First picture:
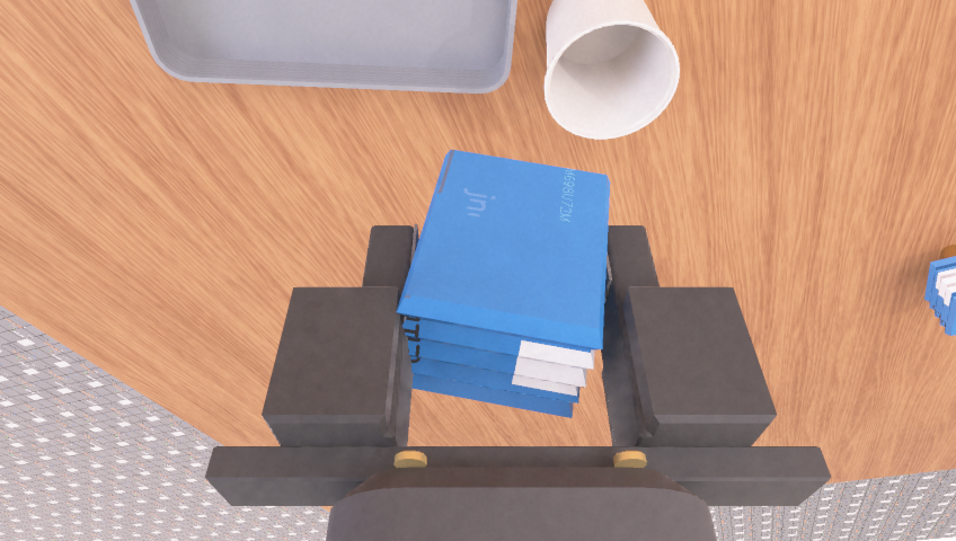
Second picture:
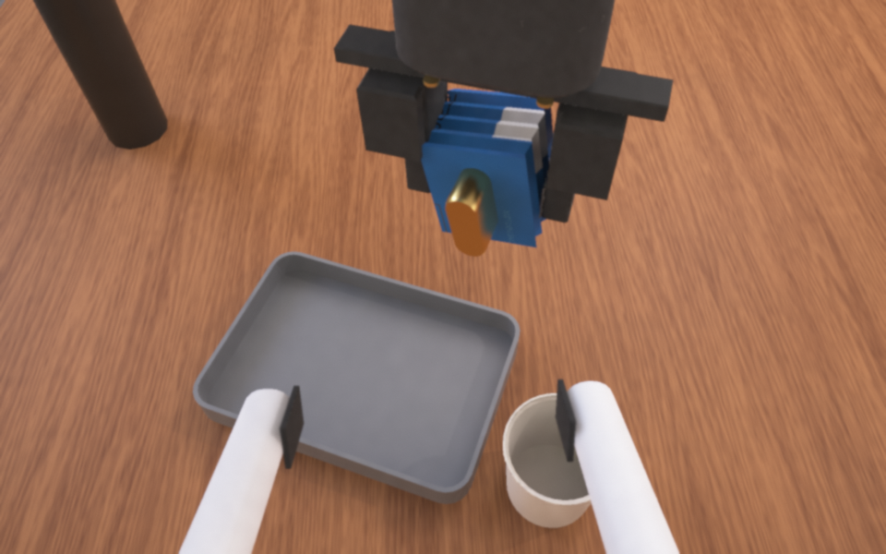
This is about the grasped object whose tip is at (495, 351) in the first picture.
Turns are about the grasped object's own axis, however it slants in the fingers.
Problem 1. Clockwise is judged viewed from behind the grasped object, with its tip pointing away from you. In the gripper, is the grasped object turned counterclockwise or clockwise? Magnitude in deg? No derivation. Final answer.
10° clockwise
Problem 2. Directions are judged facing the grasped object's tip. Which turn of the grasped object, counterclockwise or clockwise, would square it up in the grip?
Clockwise
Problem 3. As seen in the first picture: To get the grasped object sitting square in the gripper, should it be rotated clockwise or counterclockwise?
Counterclockwise
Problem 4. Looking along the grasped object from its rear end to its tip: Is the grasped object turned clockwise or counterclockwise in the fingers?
Clockwise
